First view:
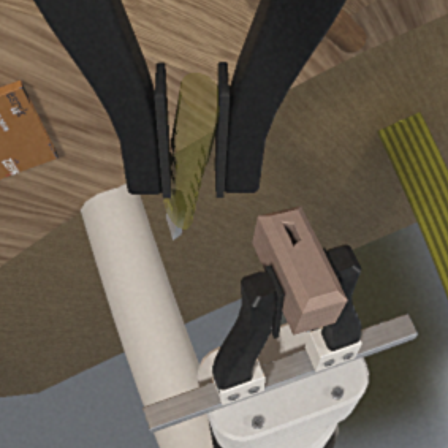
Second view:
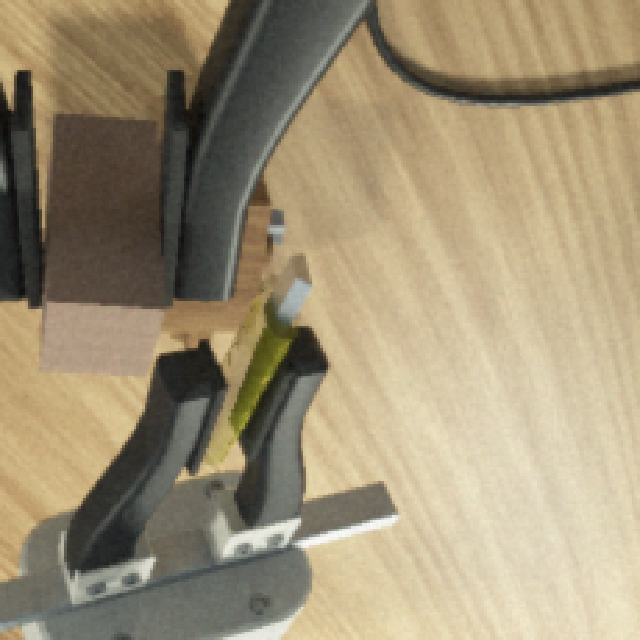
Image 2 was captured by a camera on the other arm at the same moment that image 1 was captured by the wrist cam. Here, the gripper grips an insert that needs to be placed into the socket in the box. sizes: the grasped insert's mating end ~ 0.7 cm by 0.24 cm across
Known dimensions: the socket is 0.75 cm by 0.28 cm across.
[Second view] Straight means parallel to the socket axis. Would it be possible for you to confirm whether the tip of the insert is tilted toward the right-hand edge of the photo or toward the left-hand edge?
It is tilted toward the right-hand edge.
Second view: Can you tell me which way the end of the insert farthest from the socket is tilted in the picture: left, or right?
Left
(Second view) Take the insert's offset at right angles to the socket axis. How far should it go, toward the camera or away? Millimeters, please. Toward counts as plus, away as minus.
+14.0 mm
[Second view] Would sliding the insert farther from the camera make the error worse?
Yes
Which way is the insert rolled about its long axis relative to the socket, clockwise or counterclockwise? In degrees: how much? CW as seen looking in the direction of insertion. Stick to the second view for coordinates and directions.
clockwise, 3°
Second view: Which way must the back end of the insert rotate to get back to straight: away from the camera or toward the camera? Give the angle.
Away from the camera, 4°
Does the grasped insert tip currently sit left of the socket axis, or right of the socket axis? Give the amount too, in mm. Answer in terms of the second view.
right, 28.2 mm
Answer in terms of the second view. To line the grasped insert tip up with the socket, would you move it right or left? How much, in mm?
left, 28.2 mm
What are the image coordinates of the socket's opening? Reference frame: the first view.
[292, 232]
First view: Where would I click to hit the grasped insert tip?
[174, 228]
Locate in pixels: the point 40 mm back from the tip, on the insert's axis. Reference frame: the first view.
[196, 118]
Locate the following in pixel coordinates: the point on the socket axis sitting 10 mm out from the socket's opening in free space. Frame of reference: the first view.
[299, 210]
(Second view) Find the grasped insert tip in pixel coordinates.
[301, 267]
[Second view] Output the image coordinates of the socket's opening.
[93, 248]
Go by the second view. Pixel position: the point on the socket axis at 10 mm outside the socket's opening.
[86, 293]
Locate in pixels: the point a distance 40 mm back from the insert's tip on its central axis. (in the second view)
[219, 416]
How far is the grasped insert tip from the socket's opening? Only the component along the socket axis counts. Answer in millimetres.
6.9 mm
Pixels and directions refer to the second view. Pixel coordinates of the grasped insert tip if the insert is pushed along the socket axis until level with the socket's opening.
[314, 238]
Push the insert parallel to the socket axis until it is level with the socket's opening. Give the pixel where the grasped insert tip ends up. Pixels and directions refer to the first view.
[174, 243]
